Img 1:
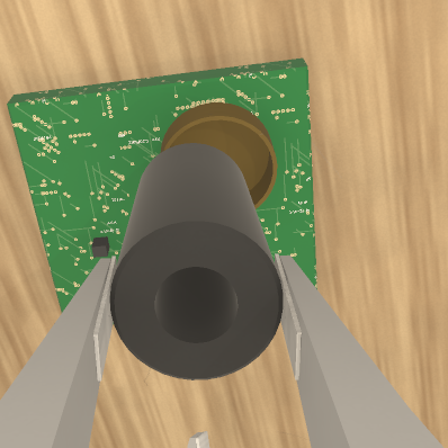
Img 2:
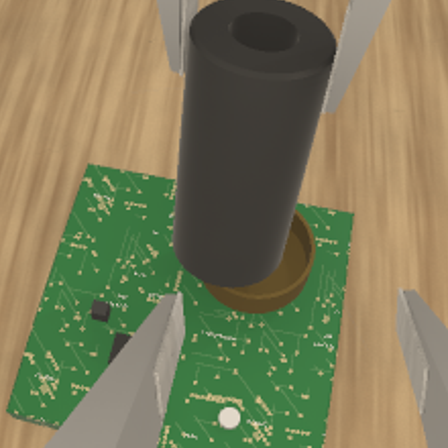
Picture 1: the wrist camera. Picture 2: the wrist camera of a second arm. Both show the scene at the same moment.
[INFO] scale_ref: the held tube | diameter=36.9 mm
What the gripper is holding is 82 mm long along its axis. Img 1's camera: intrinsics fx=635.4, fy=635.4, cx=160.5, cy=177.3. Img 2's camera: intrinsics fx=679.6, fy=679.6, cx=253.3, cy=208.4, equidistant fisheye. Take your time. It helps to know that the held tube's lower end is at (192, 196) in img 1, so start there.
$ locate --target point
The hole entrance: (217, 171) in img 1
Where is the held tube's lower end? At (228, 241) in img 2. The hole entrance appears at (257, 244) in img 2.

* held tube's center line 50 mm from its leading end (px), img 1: (194, 250)
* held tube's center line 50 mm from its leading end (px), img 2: (247, 127)
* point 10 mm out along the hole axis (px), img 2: (259, 230)
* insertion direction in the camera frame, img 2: [-0.07, 0.51, 0.86]
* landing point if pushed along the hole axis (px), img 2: (227, 251)
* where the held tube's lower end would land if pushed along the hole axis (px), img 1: (192, 186)
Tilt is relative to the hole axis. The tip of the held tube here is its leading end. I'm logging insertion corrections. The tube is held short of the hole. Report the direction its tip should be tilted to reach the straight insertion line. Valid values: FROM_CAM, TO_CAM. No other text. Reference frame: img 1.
TO_CAM
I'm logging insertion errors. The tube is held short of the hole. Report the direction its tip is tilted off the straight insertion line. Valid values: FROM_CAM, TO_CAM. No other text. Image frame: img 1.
FROM_CAM
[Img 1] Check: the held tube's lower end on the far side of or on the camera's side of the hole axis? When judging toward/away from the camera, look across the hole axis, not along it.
far side
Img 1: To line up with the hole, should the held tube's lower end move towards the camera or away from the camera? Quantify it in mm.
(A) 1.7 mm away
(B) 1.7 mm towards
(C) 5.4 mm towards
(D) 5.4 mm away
C
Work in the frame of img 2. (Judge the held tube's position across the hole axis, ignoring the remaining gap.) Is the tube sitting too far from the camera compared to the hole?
No
